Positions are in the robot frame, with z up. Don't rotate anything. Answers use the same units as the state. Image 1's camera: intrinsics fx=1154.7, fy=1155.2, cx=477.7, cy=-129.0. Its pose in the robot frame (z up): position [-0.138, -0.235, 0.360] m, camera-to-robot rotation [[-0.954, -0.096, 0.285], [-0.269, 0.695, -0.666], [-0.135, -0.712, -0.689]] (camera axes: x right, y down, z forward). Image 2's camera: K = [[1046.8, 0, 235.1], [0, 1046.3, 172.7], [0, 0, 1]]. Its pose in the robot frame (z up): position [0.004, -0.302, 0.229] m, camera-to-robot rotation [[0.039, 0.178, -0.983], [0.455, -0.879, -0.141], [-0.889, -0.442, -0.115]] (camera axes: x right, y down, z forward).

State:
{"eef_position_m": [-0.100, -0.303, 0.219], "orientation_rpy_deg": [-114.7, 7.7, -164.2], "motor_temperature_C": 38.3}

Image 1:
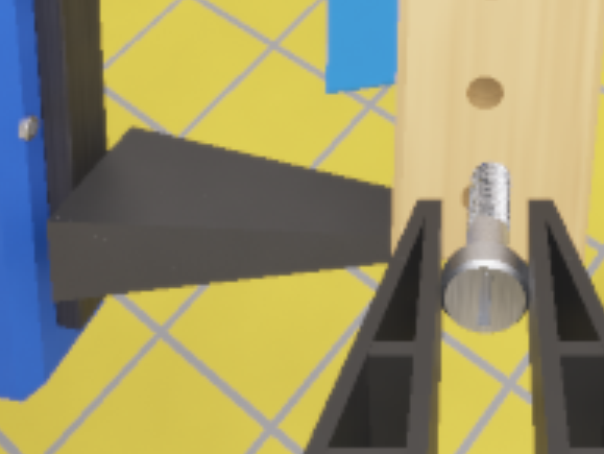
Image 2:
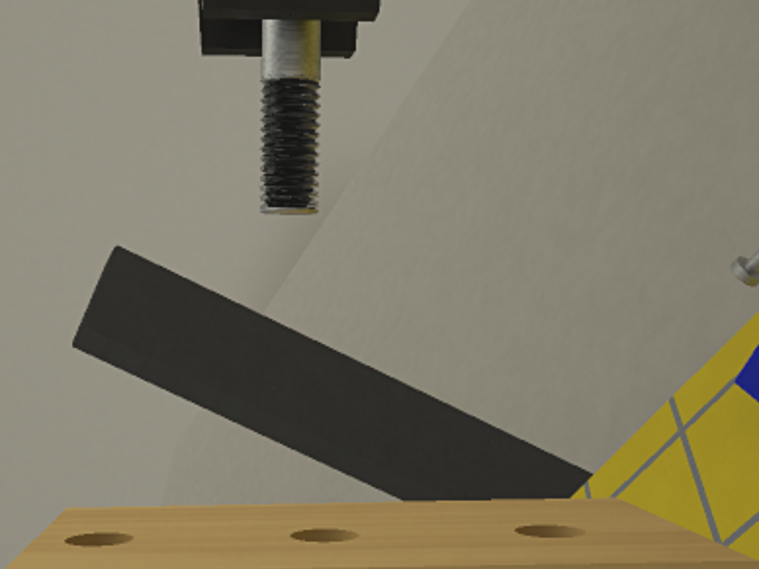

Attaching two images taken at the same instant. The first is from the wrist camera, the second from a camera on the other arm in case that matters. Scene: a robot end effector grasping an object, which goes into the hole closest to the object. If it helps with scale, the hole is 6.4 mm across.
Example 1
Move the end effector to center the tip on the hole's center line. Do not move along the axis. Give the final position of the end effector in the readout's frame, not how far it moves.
[-0.100, -0.302, 0.217]
